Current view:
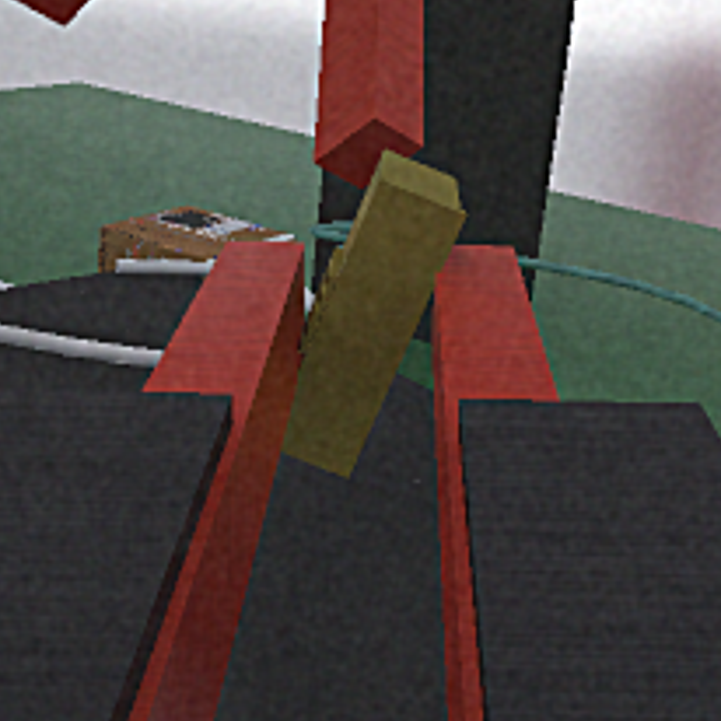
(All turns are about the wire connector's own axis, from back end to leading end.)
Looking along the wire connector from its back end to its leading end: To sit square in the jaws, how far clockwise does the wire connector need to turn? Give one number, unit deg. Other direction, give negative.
-22
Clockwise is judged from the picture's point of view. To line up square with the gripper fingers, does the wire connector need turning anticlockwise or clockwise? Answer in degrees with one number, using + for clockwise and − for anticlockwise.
-22
